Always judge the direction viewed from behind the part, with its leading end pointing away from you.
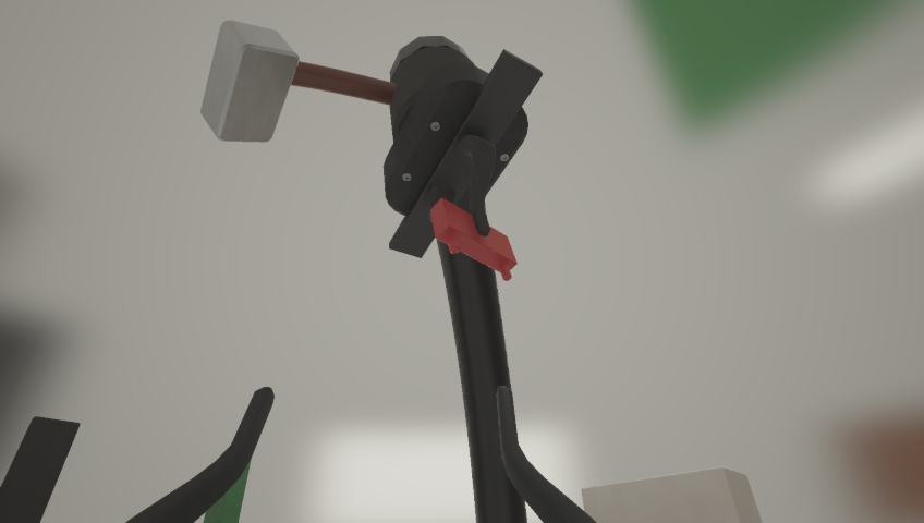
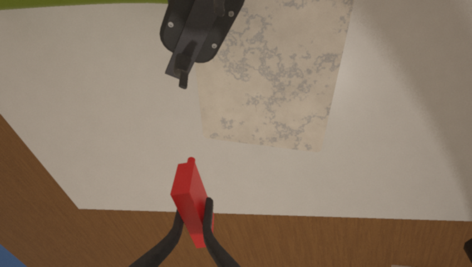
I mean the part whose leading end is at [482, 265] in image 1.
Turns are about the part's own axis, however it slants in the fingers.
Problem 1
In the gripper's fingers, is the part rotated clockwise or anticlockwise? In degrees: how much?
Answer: anticlockwise, 11°

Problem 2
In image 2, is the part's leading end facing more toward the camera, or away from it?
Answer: away

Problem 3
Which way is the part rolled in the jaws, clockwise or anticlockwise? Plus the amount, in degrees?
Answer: anticlockwise, 11°
